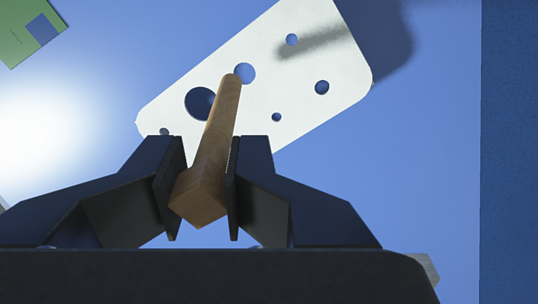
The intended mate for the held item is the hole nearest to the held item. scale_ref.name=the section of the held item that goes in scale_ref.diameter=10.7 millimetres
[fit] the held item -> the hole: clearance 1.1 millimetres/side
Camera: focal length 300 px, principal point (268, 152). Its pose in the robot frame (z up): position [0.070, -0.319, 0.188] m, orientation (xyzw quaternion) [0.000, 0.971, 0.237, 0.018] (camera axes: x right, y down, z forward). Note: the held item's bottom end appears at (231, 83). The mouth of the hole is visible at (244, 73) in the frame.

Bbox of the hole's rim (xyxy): [233, 62, 255, 85]
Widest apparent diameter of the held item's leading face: 22 px
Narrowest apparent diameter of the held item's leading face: 20 px
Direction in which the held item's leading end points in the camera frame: [0.00, -0.58, 0.82]

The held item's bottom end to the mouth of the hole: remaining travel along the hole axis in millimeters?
Can't tell exactly from nearly end-on: about 19 to 38 mm. A side view would settle it.
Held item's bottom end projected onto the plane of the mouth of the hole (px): (237, 73)
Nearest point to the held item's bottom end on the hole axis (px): (239, 83)

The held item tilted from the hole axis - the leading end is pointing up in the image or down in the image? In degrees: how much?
Up, 8 degrees

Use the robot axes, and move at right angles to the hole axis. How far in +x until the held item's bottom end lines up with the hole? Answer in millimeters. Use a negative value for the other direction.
-4

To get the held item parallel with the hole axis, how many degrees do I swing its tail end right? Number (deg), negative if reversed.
-2

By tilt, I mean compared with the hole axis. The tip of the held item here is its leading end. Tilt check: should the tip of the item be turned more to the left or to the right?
right

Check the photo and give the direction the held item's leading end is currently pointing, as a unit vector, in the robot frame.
[0.03, -0.14, -0.99]

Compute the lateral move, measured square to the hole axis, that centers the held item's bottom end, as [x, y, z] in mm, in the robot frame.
[-4.1, 0.2, 0.0]

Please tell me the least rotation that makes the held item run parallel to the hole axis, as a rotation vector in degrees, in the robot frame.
[8, 2, 0]
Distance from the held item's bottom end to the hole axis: 4 mm
